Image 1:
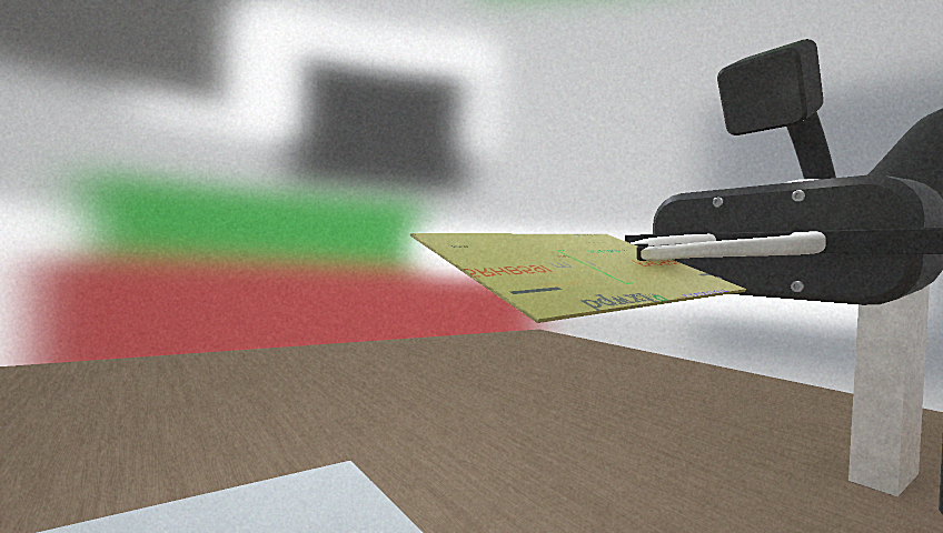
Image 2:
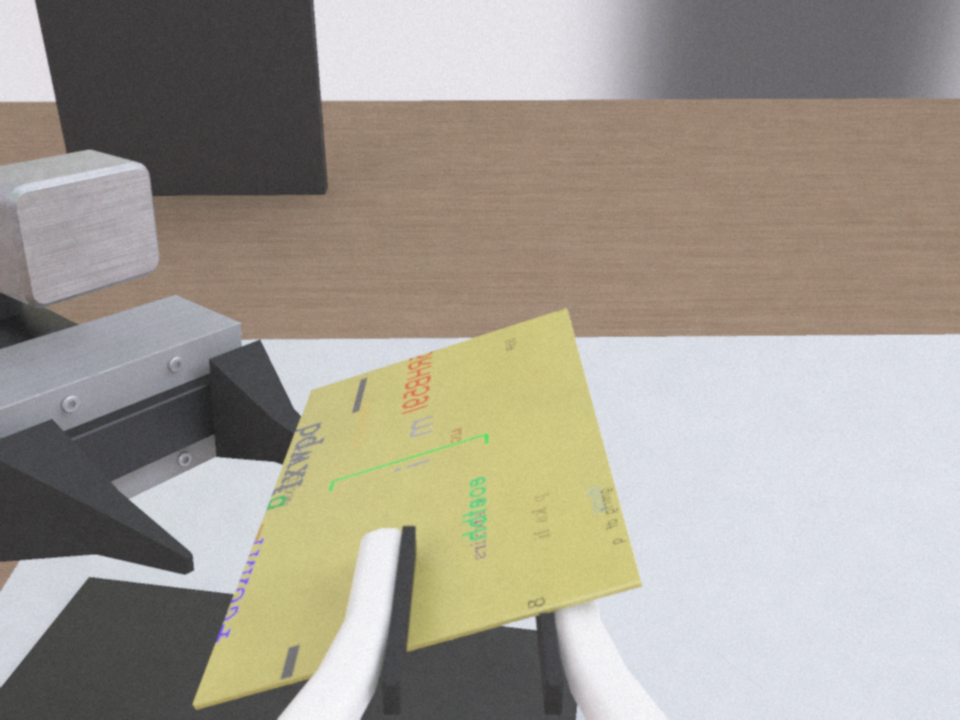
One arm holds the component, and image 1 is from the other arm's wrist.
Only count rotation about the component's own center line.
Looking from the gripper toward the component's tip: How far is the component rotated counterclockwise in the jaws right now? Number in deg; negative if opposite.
+19.1

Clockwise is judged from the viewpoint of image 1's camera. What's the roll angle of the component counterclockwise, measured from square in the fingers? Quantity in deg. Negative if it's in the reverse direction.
-19.1

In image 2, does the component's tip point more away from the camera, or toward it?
Away

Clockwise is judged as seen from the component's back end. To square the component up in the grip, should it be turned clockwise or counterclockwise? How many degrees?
19.1° clockwise

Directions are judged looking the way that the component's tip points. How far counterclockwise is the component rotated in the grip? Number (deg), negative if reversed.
+19.1
